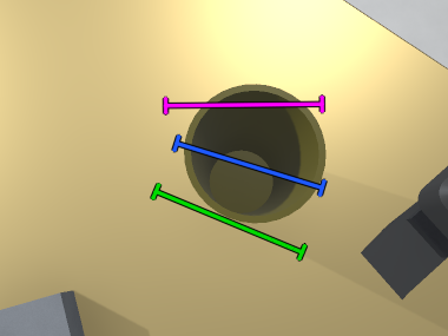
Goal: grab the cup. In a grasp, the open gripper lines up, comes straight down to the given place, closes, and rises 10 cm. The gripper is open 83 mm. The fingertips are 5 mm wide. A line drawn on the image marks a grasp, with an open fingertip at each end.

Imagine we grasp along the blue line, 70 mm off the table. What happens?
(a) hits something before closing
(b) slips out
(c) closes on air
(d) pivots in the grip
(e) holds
e
